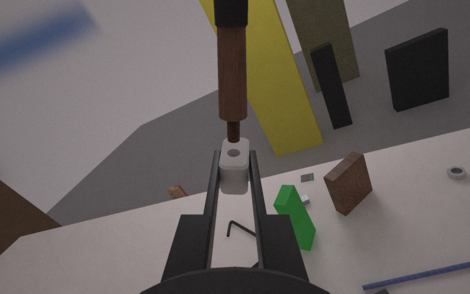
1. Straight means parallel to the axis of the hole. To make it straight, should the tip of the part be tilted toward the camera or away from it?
The tip should be tilted 2.4° away from the camera.
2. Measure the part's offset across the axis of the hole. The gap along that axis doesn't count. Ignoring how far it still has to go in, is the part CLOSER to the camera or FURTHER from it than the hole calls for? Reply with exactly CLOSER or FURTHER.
FURTHER
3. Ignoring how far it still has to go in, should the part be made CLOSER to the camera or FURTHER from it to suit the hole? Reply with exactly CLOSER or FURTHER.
CLOSER
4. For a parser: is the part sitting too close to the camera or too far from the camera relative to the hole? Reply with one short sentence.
It is too far from the camera.
